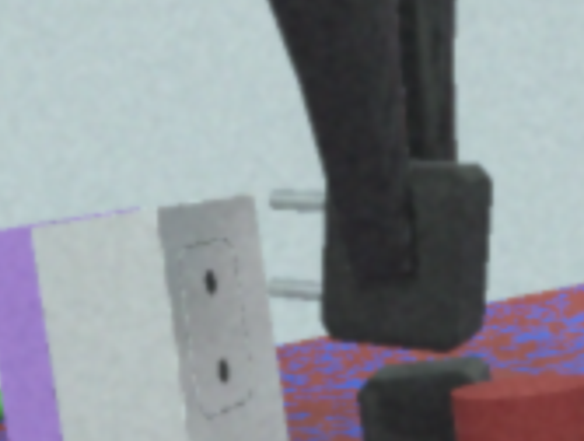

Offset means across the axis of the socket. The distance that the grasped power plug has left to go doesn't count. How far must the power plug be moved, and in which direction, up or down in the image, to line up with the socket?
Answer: 16.3 mm down

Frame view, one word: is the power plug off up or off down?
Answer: up

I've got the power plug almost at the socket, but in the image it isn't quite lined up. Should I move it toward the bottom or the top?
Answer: bottom

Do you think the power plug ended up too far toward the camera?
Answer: No

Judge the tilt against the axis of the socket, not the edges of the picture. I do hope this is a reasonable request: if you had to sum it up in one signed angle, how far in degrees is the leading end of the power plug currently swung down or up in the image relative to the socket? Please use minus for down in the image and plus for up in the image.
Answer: +12°
